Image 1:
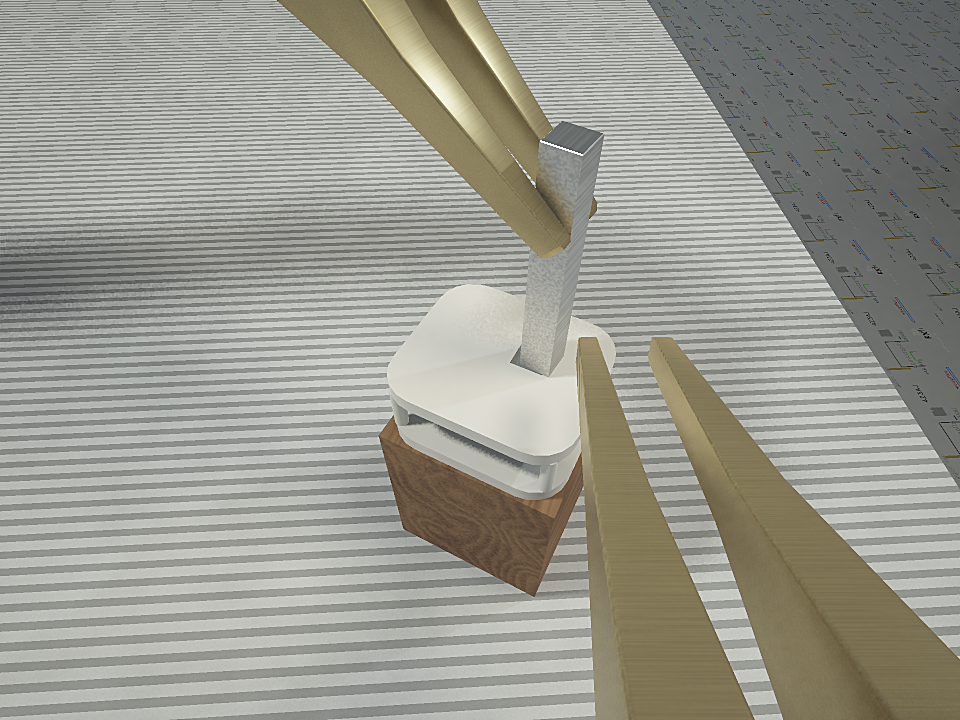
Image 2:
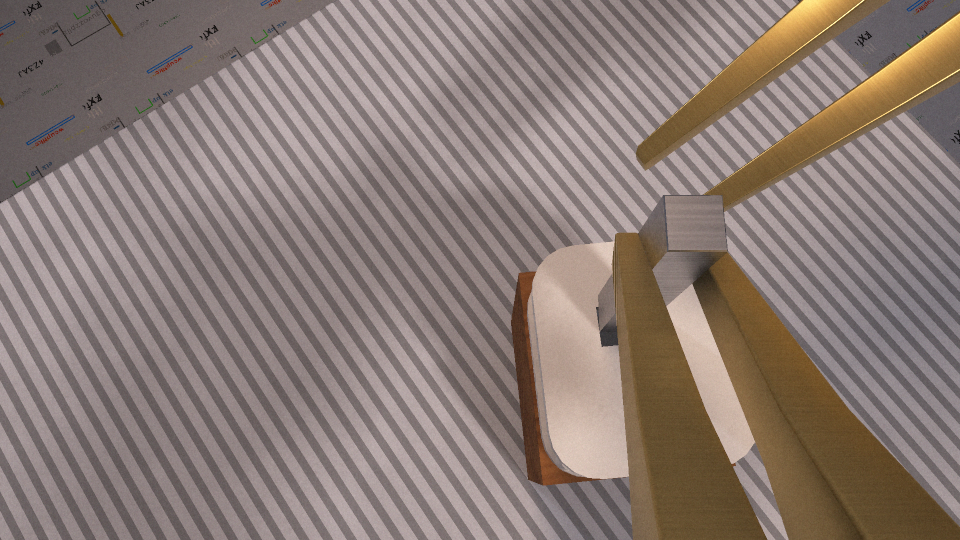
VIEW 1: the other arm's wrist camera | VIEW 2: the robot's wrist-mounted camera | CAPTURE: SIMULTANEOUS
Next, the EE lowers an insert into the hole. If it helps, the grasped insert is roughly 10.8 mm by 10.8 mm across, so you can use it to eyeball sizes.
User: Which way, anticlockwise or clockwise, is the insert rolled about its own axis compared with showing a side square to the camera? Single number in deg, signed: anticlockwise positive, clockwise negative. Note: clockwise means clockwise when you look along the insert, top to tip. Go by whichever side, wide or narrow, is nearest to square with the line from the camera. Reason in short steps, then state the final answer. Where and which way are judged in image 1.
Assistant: Across its tip, its midline runs from (527, 353) to (556, 367)
Square to the camera, that would run from (525, 357) to (557, 362)
So it's rolled about 23° clockwise
=> -23

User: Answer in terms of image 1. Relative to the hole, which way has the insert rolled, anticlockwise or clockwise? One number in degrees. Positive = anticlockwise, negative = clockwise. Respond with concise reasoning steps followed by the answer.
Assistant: Across its tip, its midline runs from (527, 353) to (556, 367)
Matched to the hole, that would run from (527, 354) to (556, 365)
So it's rolled about 6° clockwise
=> -6
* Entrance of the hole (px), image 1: (532, 356)
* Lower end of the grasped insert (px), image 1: (541, 360)
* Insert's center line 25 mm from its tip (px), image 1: (549, 307)
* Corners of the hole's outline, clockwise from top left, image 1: (524, 339), (555, 351), (541, 375), (509, 362)
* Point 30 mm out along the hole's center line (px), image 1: (540, 291)
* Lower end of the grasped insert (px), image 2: (617, 313)
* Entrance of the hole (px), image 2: (618, 324)
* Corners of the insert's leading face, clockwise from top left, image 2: (597, 295), (635, 295), (637, 332), (599, 332)
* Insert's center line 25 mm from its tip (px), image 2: (634, 293)
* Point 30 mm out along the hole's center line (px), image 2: (640, 301)
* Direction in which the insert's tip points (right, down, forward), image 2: [0.00, 0.27, 0.96]
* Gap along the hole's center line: 0.1 mm
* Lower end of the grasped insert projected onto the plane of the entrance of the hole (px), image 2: (617, 313)
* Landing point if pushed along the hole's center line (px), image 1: (541, 360)

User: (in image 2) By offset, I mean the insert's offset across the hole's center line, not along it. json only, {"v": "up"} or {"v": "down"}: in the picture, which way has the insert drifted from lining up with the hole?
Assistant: {"v": "up"}
